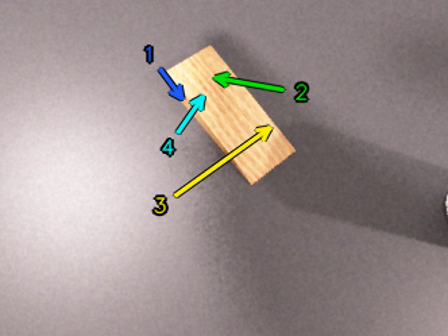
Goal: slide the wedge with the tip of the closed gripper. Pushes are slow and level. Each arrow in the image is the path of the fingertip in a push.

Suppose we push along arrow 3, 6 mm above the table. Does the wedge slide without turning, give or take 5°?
No
